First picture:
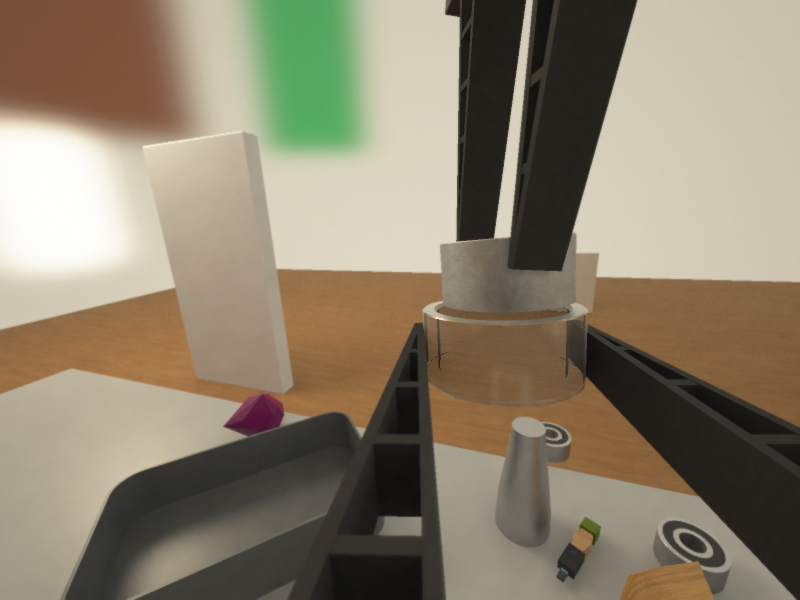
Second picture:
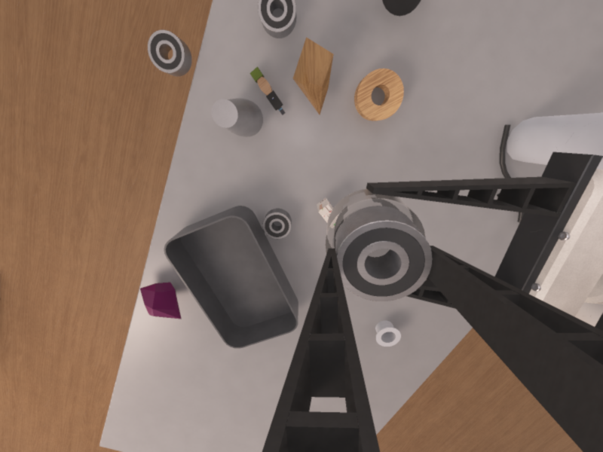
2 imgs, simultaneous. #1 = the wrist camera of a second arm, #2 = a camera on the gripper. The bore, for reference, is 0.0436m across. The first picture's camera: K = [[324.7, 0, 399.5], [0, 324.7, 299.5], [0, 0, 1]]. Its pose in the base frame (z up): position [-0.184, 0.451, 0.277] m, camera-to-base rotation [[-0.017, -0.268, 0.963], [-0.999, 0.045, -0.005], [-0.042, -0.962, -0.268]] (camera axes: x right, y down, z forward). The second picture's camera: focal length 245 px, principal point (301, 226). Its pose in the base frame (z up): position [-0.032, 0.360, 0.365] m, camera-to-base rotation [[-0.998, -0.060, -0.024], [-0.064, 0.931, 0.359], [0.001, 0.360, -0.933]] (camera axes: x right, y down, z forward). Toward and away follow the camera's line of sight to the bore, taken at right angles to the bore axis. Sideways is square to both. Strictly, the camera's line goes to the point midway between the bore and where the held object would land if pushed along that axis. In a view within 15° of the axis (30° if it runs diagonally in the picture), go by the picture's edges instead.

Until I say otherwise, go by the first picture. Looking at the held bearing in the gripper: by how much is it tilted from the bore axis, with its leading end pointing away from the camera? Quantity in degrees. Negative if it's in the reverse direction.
0
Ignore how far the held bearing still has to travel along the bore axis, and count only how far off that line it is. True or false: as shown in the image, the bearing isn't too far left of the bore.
True
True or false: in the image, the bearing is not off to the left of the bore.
True
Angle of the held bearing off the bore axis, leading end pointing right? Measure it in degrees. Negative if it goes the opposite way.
1
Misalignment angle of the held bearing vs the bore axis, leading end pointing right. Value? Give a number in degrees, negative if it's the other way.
1
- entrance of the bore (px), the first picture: (499, 306)
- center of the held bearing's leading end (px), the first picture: (505, 300)
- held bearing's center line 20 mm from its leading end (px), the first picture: (503, 241)
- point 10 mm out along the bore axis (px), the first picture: (499, 277)
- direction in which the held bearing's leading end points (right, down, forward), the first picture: [0.08, 0.99, 0.15]
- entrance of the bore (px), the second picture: (374, 245)
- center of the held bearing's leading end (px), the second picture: (375, 243)
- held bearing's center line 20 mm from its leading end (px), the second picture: (382, 263)
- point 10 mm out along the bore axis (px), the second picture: (377, 254)
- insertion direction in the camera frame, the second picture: [0.12, -0.36, 0.93]
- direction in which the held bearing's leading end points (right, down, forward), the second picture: [0.13, -0.38, 0.92]
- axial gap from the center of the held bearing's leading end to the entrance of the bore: 2.2 mm
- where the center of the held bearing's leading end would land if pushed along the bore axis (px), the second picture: (375, 242)
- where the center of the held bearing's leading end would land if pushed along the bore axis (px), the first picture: (505, 306)
